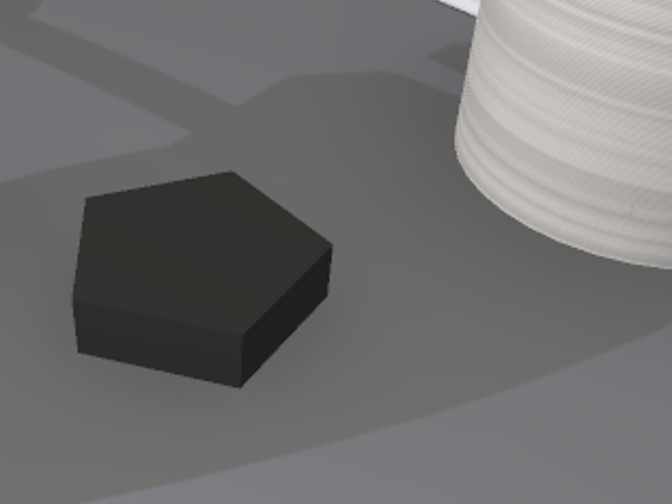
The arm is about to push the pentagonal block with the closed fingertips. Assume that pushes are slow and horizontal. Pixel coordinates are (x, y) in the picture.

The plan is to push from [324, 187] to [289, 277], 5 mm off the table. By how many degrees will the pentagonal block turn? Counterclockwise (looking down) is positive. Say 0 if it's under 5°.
-31

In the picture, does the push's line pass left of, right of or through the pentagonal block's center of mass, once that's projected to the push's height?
Right of it

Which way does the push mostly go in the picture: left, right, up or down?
down
